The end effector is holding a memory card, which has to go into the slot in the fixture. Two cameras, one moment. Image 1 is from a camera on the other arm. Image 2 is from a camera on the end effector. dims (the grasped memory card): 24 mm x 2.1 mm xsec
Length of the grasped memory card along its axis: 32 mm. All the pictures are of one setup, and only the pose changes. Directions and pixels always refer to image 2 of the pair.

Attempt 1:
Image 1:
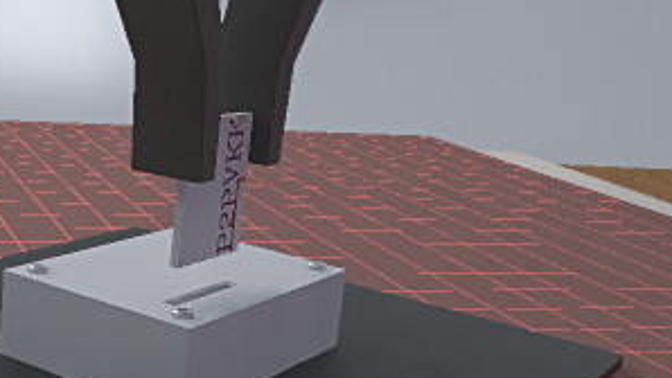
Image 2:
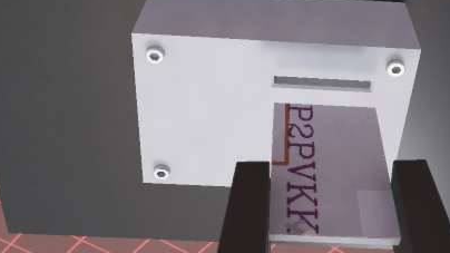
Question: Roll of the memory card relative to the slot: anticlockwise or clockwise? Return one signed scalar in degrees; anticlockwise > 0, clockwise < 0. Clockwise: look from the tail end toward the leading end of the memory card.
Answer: 0
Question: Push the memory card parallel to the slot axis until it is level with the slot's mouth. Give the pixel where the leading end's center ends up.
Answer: (322, 84)

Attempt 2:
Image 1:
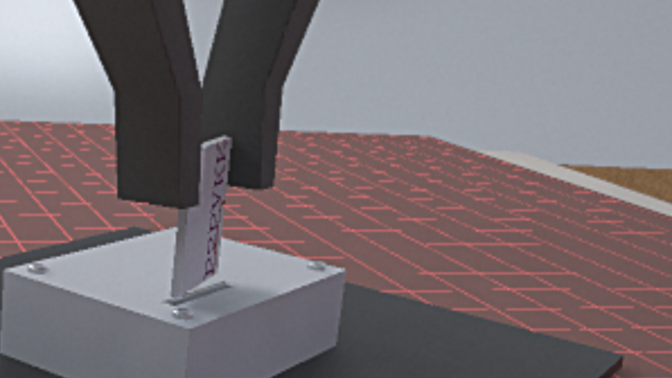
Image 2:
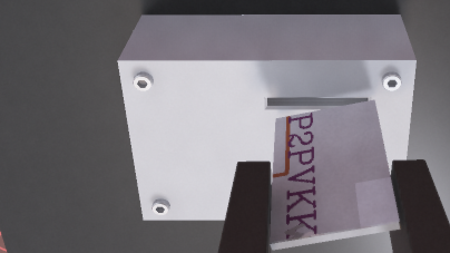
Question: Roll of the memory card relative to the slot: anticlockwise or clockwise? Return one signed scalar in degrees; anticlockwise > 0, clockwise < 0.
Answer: +13
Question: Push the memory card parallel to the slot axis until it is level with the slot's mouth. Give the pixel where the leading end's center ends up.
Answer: (325, 105)

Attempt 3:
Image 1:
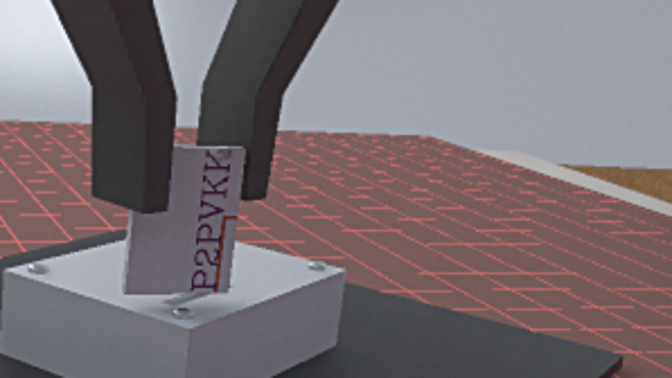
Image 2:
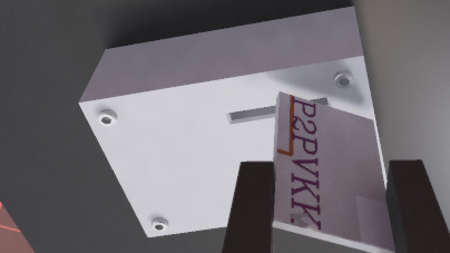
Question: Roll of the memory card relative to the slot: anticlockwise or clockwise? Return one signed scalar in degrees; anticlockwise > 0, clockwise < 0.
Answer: -33
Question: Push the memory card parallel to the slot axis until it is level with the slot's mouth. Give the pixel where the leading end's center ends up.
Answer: (324, 100)

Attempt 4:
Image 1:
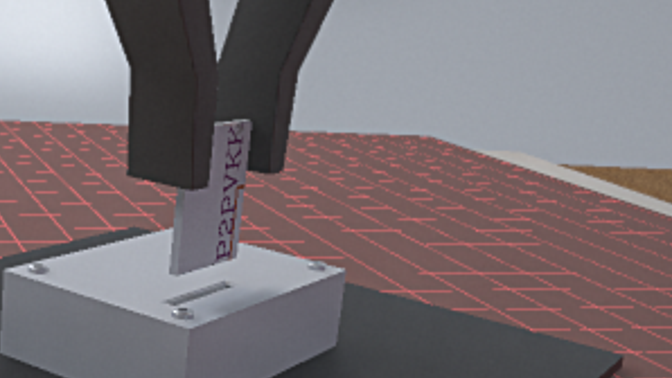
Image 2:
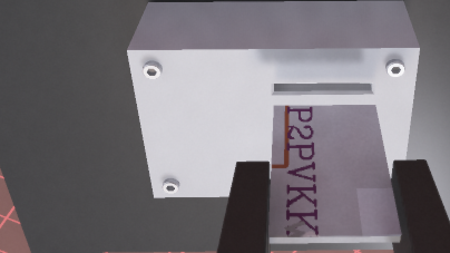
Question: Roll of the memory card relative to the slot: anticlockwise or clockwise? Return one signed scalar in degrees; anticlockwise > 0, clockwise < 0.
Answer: 0
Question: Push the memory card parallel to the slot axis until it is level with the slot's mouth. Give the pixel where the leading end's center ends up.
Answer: (323, 88)
